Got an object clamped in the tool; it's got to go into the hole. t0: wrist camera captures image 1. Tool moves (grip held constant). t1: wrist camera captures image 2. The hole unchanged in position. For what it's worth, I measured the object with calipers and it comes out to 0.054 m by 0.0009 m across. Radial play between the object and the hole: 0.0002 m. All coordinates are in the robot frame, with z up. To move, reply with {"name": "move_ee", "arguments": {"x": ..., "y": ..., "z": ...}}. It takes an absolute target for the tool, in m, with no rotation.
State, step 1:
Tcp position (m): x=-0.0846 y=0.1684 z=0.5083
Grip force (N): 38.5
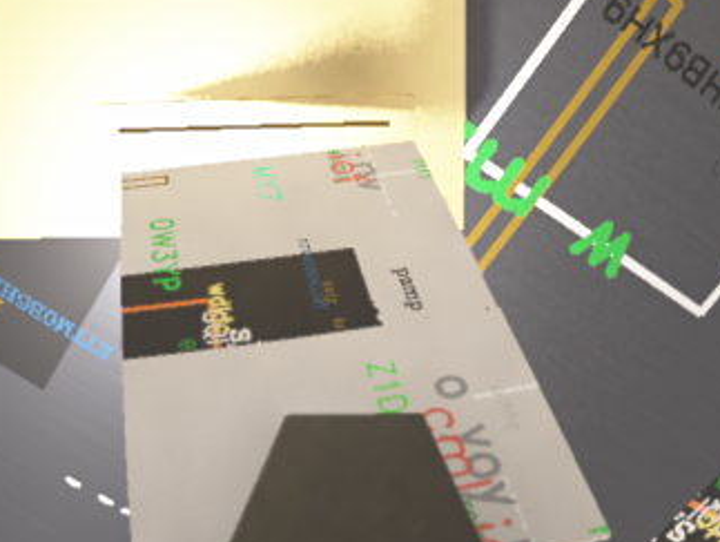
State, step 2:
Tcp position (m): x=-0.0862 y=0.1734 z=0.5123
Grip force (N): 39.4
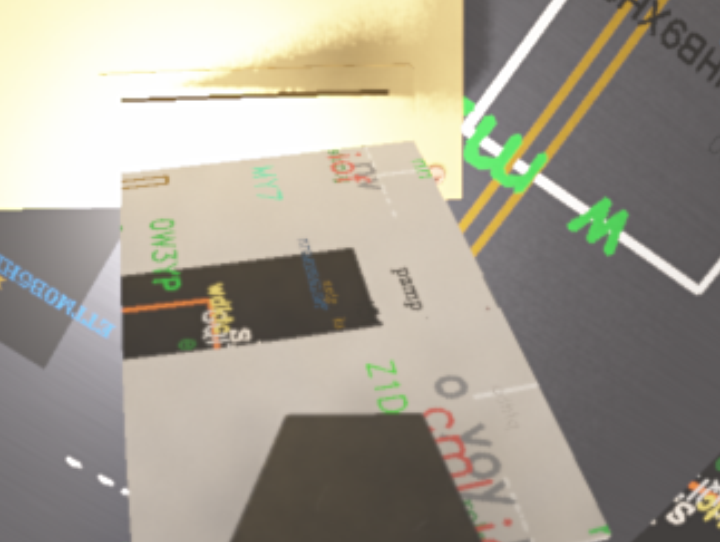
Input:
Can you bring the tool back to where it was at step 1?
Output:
{"name": "move_ee", "arguments": {"x": -0.0846, "y": 0.1684, "z": 0.5083}}

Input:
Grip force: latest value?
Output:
39.4 N
